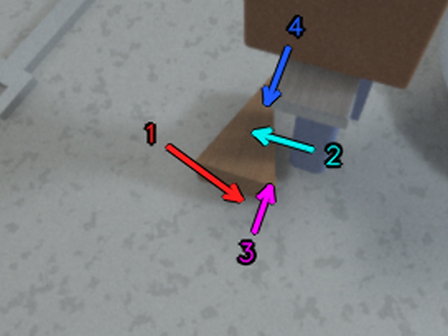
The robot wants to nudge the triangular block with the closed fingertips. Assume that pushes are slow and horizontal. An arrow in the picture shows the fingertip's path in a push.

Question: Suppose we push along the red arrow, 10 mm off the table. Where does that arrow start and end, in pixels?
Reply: From [168, 147] to [240, 199]

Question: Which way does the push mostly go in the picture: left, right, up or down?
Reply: right

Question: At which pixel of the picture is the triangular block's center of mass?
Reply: [248, 148]

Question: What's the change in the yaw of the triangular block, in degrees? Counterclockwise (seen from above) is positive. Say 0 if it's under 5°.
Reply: 58
